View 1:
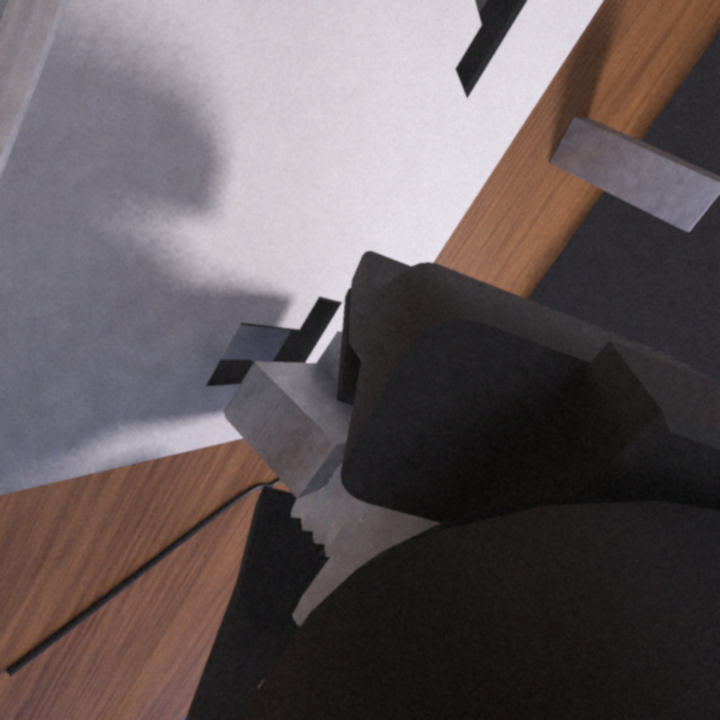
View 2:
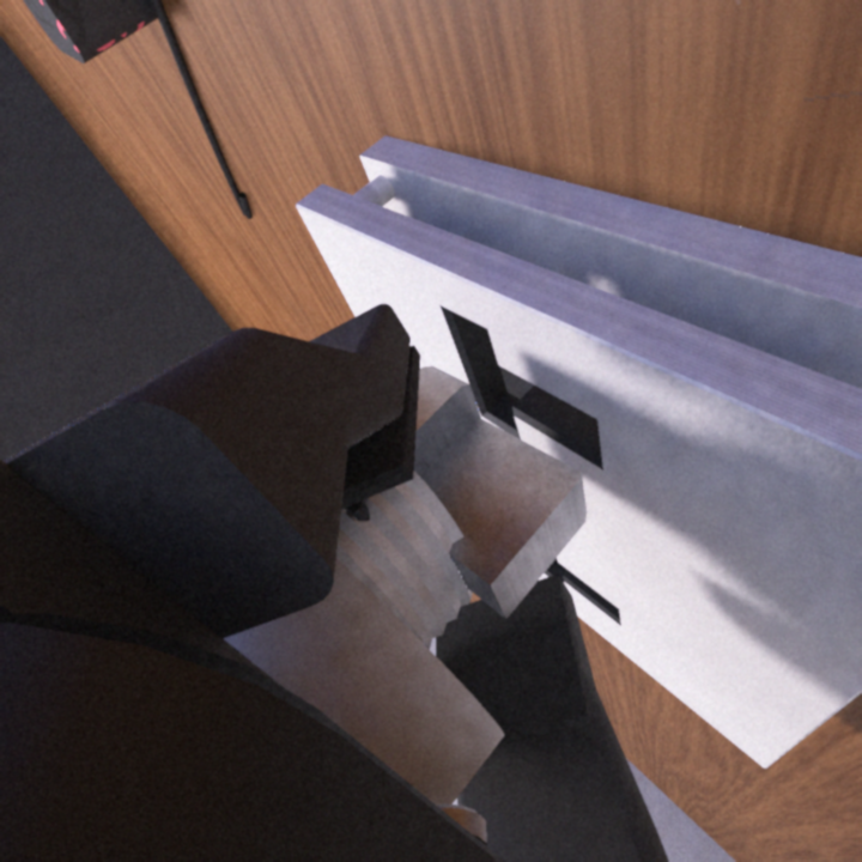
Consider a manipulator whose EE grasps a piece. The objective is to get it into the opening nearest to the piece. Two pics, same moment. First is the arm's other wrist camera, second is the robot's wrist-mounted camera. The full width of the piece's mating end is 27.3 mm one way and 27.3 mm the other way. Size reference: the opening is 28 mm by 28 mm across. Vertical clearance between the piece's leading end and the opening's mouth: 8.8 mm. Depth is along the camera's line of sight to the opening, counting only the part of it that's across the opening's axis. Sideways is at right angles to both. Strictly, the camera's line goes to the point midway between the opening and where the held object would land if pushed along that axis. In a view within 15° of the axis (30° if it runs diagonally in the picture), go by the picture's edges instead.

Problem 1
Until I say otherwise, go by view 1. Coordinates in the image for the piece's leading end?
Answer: (286, 384)
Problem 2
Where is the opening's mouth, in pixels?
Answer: (272, 355)
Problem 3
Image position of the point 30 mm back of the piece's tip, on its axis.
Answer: (402, 500)
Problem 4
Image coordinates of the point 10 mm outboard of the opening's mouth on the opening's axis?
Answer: (306, 385)
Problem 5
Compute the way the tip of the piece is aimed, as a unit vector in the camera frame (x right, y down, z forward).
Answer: [-0.69, -0.61, 0.38]
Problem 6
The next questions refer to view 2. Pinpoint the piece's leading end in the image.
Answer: (513, 453)
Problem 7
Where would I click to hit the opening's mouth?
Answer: (525, 402)
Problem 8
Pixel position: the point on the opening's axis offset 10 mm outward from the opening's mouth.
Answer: (483, 443)
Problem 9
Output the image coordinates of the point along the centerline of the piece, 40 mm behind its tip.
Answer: (324, 658)
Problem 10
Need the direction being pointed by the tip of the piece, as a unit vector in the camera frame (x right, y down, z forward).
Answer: [0.67, -0.67, 0.31]
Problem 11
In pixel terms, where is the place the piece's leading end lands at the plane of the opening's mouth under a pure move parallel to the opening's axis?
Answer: (550, 415)
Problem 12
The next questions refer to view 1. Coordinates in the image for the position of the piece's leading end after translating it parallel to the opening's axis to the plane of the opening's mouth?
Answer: (255, 357)
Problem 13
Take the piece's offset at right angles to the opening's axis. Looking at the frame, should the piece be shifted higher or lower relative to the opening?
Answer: Higher
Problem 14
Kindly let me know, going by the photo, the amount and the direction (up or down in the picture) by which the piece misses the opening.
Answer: Down, 2.5 mm
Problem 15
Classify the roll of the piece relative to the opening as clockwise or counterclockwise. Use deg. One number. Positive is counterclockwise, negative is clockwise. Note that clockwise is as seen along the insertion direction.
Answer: 1
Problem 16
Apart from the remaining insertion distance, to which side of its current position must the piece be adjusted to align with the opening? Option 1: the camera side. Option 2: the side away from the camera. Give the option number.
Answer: 2
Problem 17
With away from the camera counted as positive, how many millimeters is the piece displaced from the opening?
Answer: -4.8 mm
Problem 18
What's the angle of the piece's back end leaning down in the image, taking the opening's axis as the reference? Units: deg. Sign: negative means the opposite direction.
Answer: 4
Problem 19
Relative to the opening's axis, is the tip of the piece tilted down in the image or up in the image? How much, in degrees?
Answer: Up, 4°
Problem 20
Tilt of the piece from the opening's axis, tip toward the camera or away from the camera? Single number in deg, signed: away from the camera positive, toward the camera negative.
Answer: 2
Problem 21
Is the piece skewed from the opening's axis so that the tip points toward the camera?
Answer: No
